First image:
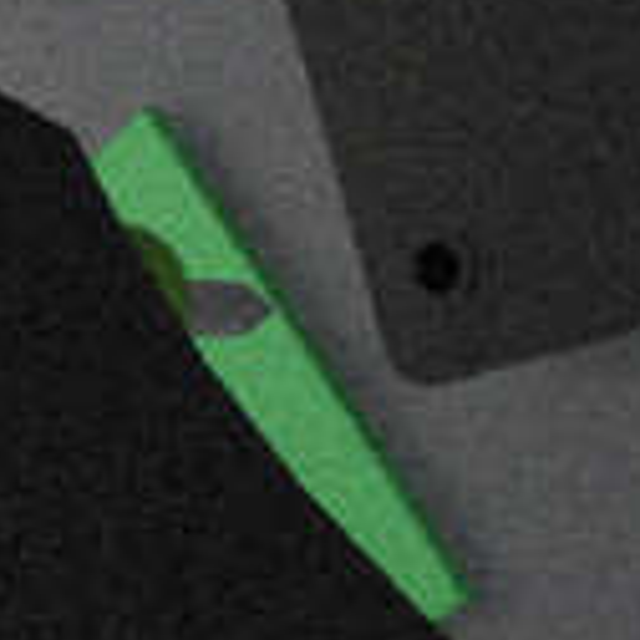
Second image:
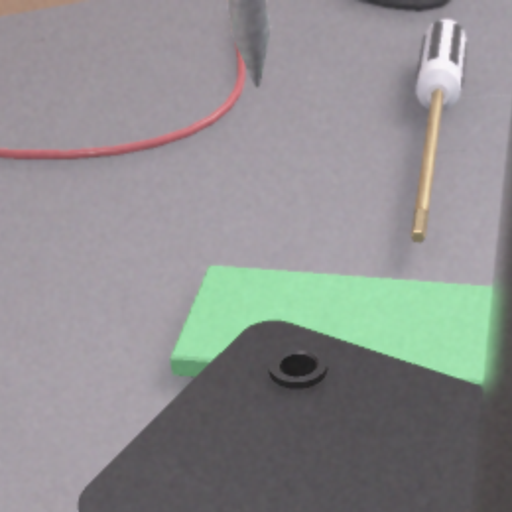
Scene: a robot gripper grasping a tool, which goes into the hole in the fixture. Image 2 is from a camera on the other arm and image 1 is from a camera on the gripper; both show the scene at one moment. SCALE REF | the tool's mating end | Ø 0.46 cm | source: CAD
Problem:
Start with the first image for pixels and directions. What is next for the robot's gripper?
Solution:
Swing the tool's back end 3.7° toward the bottom of the picture and 6.0° away from the viewer, pivoting on its tip. Move the tool 2.2 mm toward the top of the picture and 1.4 mm away from the viewer. Then slide it straight in.
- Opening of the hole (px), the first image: (436, 268)
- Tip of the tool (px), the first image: (270, 310)
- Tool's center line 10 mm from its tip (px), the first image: (224, 308)
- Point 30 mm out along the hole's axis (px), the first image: (321, 280)
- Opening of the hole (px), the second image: (297, 363)
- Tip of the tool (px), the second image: (257, 86)
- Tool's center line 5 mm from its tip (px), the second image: (252, 47)
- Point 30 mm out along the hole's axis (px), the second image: (285, 187)
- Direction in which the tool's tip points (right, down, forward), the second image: [0.00, 0.61, 0.80]
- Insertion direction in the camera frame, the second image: [-0.02, 0.70, 0.72]
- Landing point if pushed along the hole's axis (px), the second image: (281, 362)
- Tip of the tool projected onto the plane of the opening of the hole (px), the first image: (449, 286)
